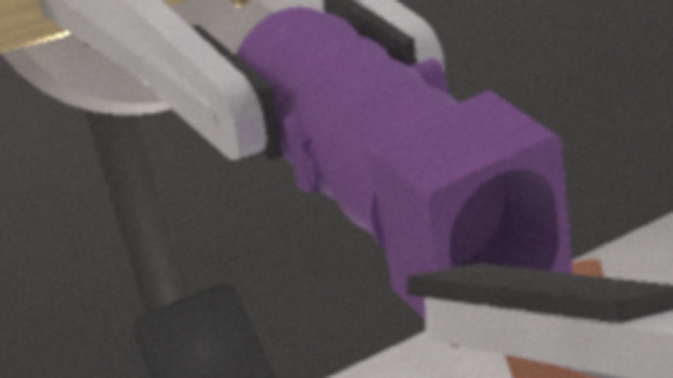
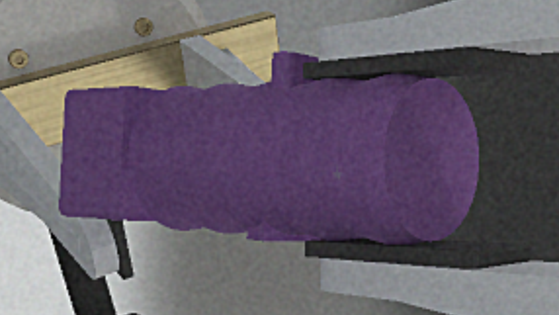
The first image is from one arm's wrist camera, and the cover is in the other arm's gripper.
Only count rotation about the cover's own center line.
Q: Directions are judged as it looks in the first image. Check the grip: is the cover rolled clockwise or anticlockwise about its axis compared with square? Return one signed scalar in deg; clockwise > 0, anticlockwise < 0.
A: -4

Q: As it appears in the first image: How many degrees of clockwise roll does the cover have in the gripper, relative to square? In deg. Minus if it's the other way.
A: -4

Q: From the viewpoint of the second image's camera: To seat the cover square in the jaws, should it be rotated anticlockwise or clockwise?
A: anticlockwise
